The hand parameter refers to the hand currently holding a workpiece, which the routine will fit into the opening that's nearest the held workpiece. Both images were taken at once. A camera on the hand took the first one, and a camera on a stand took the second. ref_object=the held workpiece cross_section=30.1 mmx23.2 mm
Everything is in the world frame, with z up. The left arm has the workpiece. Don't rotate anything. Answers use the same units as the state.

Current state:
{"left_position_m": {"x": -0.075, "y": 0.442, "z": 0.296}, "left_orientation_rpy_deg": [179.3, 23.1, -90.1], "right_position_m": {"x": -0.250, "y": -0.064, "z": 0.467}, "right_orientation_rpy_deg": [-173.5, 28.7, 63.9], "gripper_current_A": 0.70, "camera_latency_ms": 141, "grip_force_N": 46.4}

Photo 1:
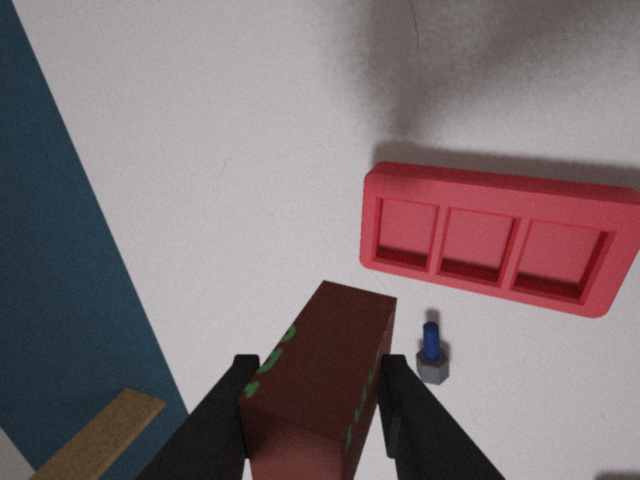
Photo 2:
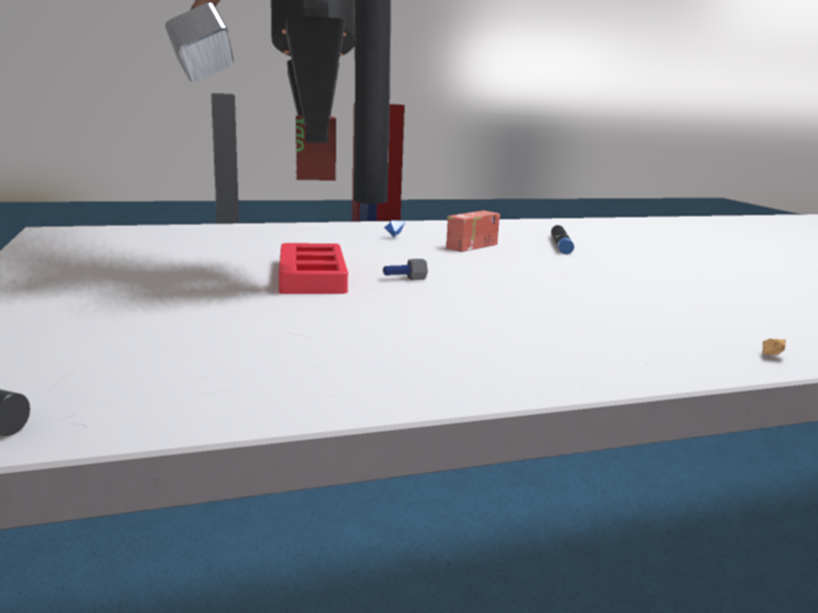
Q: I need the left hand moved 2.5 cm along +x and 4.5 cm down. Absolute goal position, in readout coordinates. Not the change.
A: {"x": -0.050, "y": 0.442, "z": 0.251}
